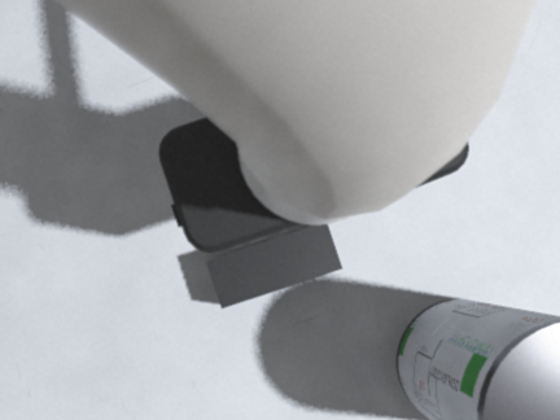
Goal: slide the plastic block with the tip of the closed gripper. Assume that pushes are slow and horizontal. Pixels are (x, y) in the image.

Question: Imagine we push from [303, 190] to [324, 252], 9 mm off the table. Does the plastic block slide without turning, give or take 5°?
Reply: No
